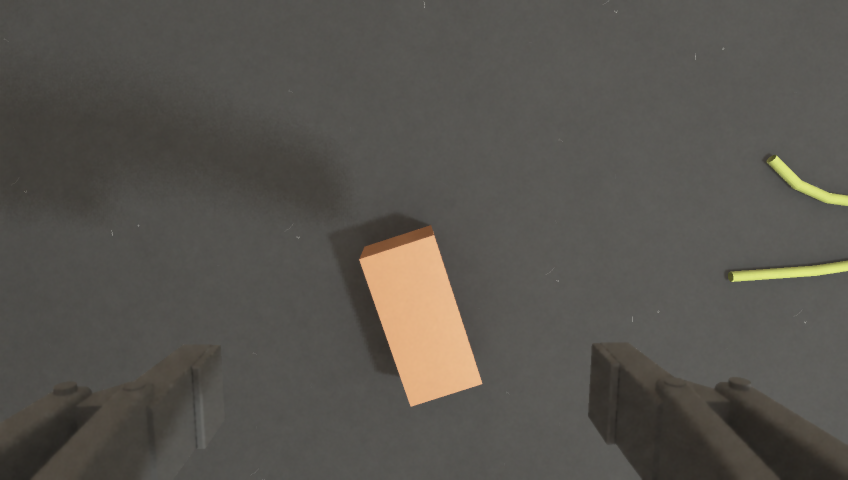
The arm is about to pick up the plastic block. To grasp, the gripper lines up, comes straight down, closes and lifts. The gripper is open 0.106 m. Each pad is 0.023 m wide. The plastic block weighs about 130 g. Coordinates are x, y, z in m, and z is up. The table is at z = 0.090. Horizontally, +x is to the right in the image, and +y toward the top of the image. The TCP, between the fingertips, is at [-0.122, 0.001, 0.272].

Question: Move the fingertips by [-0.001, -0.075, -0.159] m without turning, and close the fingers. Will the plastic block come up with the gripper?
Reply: No.
